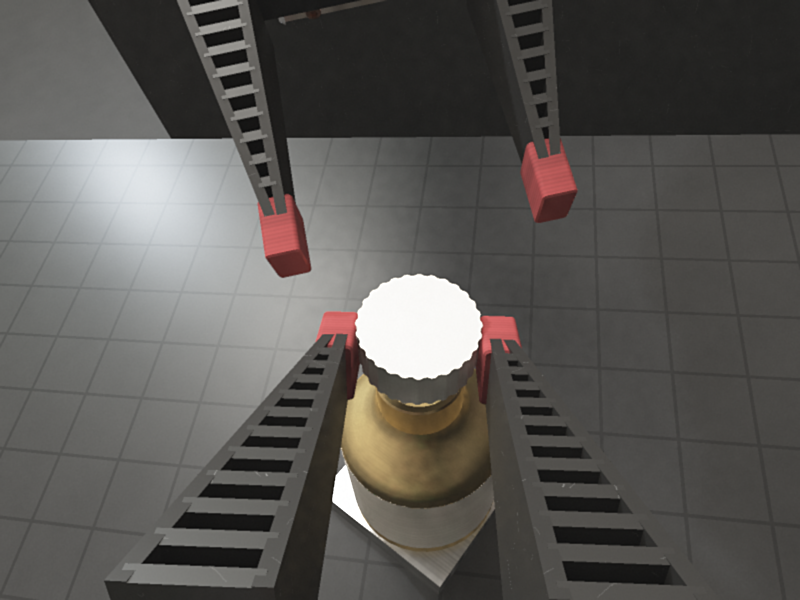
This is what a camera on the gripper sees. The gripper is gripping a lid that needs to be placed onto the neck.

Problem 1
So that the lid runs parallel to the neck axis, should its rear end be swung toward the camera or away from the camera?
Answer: Away
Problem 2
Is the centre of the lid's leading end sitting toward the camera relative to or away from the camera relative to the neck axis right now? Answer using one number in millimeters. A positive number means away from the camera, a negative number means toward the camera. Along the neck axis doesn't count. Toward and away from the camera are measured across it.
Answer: -1.0
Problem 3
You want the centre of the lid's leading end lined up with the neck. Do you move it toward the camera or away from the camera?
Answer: Away
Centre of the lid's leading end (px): (418, 351)
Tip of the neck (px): (419, 374)
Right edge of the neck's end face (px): (462, 372)
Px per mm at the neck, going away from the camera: 3.2
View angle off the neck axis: 32°
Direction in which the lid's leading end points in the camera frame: [0.00, 0.58, 0.81]
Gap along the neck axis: 12.0 mm
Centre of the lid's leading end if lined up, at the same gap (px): (418, 348)
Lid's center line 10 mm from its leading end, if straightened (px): (416, 328)
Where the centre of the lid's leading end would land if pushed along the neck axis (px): (419, 377)
